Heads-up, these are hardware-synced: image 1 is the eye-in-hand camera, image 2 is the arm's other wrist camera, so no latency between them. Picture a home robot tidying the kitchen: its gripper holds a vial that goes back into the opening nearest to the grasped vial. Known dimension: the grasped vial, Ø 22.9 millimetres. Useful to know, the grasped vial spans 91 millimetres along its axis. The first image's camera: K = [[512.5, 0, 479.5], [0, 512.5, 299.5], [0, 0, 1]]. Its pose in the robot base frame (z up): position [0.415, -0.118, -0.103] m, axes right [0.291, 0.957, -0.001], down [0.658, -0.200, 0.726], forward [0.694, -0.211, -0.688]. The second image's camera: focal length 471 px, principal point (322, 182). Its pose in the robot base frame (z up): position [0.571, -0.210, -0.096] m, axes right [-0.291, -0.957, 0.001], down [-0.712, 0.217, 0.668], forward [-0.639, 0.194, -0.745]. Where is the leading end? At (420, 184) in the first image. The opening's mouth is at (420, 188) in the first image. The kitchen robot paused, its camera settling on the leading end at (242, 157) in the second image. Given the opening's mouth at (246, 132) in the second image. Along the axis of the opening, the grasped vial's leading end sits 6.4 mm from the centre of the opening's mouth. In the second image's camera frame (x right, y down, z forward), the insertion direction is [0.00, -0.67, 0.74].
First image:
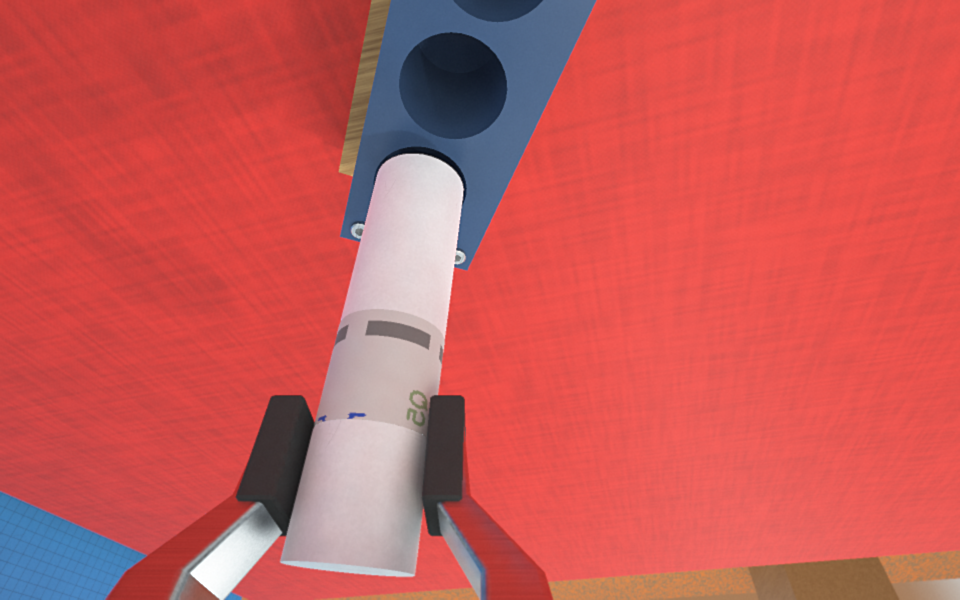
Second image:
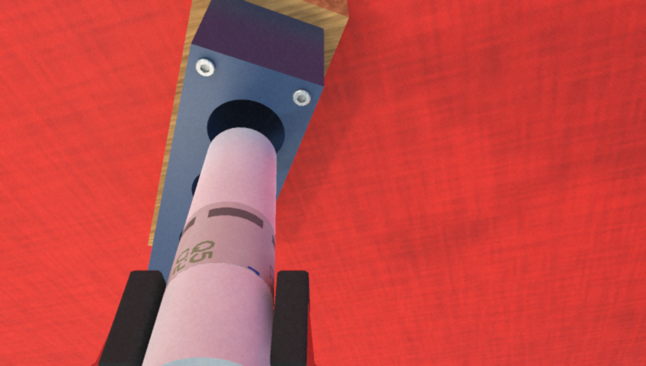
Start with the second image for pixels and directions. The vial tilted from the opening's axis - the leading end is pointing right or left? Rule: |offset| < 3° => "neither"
neither
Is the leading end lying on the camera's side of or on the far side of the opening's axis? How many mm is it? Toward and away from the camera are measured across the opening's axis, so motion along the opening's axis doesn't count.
far side, 5.7 mm
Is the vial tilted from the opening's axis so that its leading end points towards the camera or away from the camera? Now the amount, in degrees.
away, 13°
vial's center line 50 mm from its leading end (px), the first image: (388, 354)
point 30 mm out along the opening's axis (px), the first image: (410, 259)
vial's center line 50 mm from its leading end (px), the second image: (227, 251)
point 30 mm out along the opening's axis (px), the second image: (233, 194)
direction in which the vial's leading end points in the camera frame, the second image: [-0.08, -0.50, 0.86]
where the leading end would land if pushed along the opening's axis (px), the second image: (244, 146)
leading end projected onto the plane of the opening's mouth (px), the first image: (422, 170)
